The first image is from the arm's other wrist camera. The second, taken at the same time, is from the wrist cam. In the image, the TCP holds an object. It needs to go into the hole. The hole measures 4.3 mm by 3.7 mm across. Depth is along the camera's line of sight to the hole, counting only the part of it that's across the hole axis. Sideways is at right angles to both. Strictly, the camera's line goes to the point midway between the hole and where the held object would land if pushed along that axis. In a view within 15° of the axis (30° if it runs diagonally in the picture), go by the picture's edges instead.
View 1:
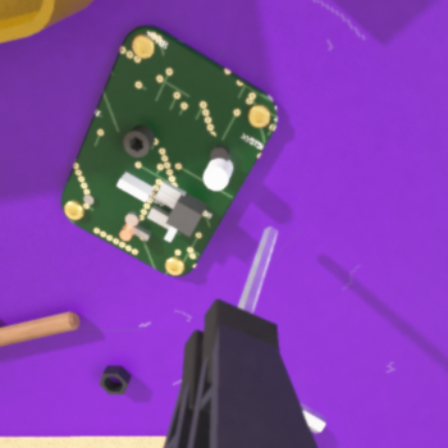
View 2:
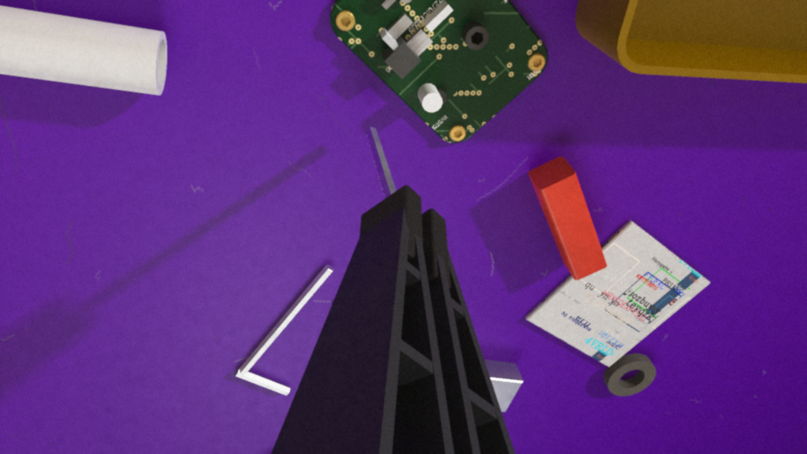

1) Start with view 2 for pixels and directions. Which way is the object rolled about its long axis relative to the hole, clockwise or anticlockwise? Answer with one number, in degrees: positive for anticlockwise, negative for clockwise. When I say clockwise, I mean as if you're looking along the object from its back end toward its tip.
-2

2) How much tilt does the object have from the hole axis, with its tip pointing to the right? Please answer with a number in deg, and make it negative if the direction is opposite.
-1

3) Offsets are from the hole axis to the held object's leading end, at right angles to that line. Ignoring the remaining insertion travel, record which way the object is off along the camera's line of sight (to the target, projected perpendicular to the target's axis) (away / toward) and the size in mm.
Away, 11 mm

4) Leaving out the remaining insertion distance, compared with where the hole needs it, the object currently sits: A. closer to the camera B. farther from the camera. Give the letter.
B

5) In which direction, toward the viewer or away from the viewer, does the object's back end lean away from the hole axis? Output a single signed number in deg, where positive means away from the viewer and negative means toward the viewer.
0
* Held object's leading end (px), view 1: [270, 232]
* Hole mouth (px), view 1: [136, 144]
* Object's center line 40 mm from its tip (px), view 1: [247, 303]
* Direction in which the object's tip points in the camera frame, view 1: [0.19, -0.56, 0.81]
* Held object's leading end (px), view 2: [371, 131]
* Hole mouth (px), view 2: [477, 38]
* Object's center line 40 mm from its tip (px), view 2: [389, 191]
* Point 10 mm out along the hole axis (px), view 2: [485, 48]
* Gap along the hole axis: 0.001 m
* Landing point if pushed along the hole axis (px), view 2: [370, 130]
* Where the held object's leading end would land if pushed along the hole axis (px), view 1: [271, 230]

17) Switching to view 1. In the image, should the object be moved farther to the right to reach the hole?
No

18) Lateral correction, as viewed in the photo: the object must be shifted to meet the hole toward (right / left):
Left

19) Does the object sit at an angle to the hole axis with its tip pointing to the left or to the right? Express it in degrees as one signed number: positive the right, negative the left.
1

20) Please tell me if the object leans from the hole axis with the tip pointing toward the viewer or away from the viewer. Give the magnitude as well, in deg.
0 deg
